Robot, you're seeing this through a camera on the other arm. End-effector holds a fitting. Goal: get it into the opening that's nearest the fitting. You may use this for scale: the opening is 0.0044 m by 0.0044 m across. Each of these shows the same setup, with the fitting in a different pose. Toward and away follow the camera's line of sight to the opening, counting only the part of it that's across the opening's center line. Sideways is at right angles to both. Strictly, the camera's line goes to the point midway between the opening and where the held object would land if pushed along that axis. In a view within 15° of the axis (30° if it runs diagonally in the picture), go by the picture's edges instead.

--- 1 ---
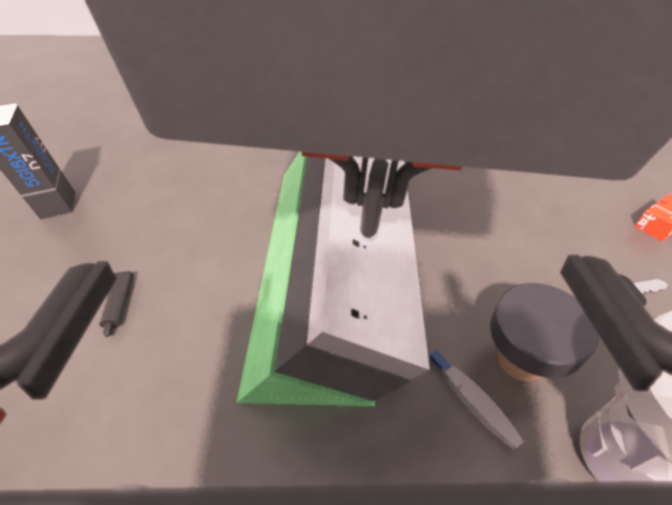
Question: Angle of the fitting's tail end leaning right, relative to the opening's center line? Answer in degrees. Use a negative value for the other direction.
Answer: -19
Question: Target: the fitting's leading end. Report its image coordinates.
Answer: (367, 236)
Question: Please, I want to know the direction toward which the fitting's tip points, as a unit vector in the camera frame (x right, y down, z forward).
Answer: [-0.03, 0.52, 0.86]

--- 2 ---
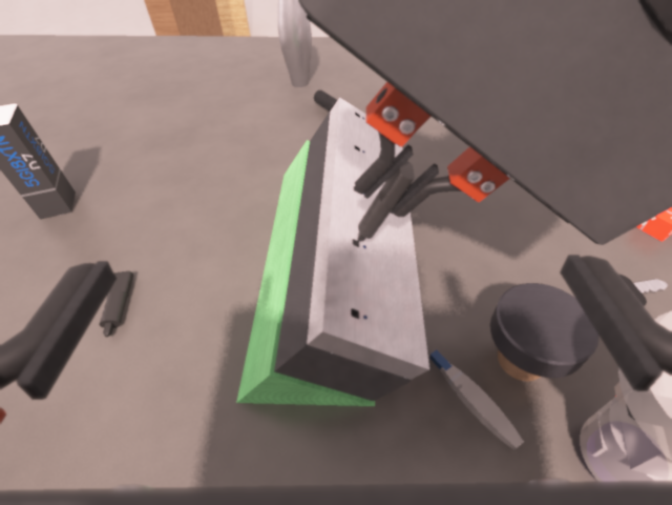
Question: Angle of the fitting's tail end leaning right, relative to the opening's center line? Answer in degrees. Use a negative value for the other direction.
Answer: -8
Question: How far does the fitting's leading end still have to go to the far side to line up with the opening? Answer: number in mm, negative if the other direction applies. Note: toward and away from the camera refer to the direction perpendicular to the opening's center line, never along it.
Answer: 0.0
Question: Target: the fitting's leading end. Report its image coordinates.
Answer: (359, 239)
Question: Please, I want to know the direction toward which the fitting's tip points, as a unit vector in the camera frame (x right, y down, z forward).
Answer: [-0.39, 0.60, 0.70]

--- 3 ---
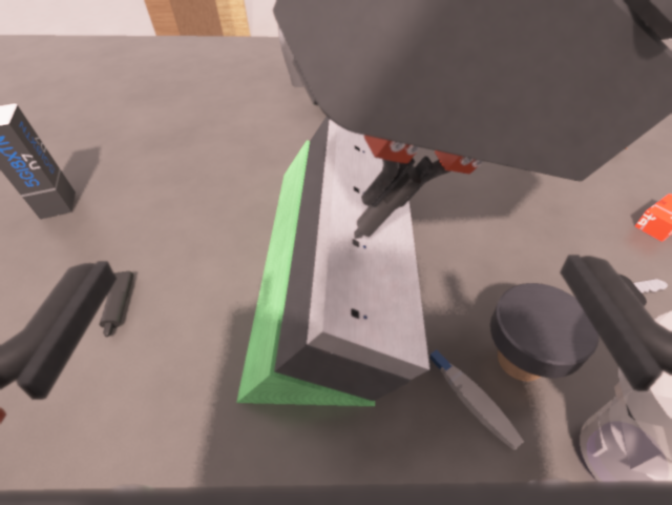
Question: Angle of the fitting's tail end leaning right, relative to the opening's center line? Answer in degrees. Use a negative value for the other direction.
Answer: -2
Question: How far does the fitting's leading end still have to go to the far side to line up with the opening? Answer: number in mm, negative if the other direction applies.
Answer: -3.2
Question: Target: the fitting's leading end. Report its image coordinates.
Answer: (355, 237)
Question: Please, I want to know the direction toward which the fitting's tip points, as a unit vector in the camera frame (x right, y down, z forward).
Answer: [-0.49, 0.56, 0.66]

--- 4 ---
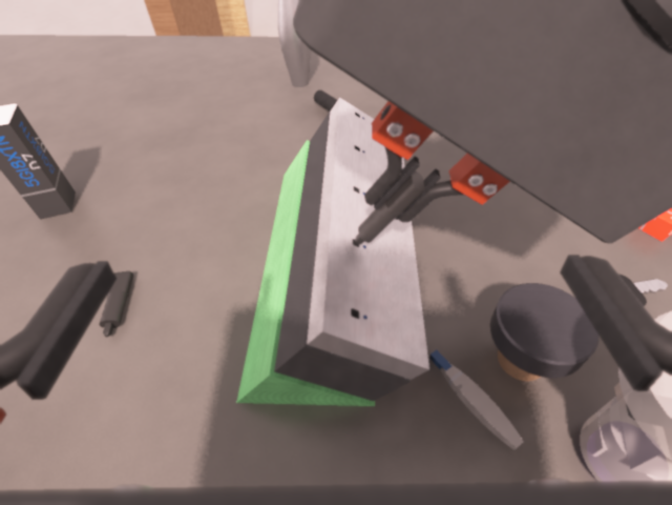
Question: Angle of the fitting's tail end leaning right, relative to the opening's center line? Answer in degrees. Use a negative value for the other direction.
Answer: 0
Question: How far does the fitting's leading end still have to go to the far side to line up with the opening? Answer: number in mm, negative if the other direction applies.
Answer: 0.0
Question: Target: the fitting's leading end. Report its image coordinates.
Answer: (356, 242)
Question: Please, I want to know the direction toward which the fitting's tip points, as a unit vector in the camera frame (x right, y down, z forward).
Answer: [-0.53, 0.55, 0.64]

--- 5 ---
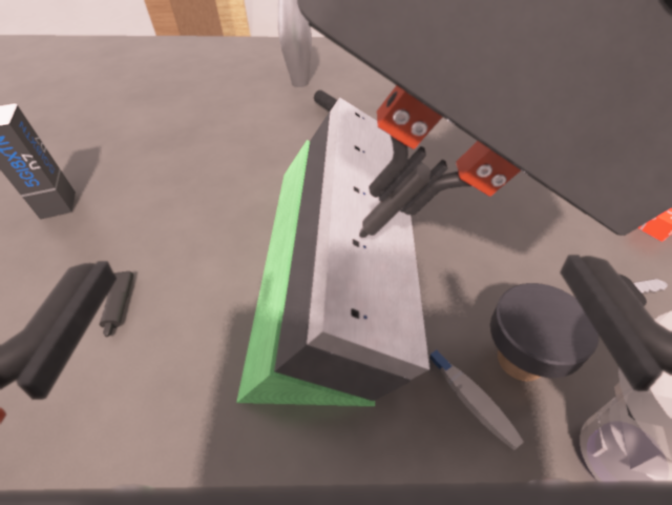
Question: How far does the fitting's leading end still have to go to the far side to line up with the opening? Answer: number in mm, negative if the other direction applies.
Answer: 1.1
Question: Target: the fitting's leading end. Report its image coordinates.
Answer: (360, 235)
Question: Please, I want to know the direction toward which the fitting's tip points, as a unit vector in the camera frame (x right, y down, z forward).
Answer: [-0.52, 0.54, 0.66]

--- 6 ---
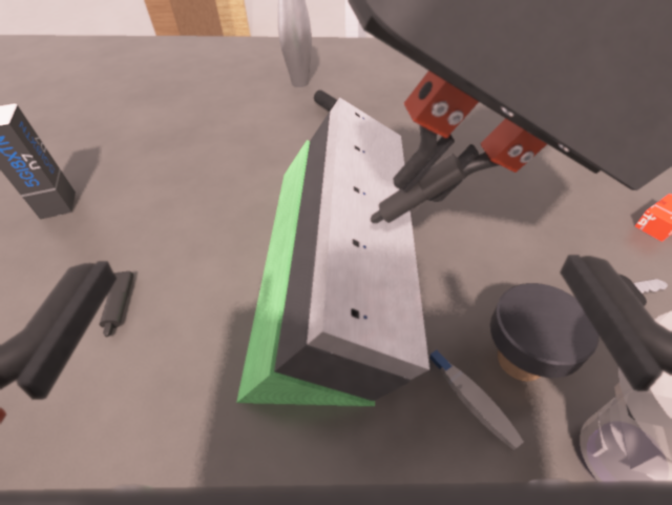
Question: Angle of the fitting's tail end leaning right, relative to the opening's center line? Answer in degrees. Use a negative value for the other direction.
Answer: 12
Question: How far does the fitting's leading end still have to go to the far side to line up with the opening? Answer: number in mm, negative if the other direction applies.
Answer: 1.4
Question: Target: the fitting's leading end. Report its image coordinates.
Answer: (371, 221)
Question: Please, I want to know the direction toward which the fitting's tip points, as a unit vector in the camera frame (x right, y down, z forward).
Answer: [-0.73, 0.45, 0.51]
